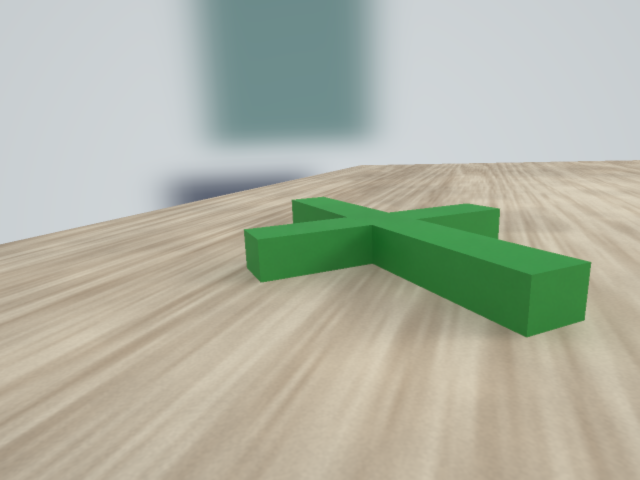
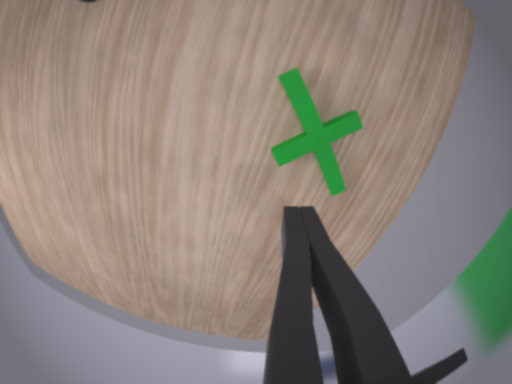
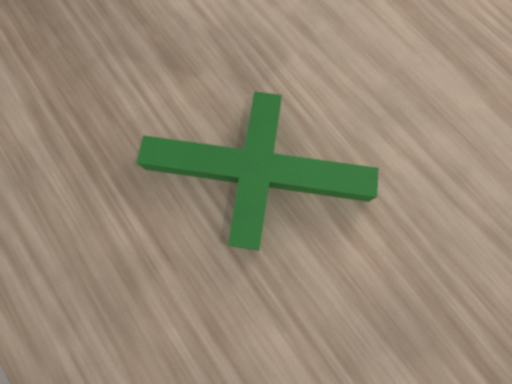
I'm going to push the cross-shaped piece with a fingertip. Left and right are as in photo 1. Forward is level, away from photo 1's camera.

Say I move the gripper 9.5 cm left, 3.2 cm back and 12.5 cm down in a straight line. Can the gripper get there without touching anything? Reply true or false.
false
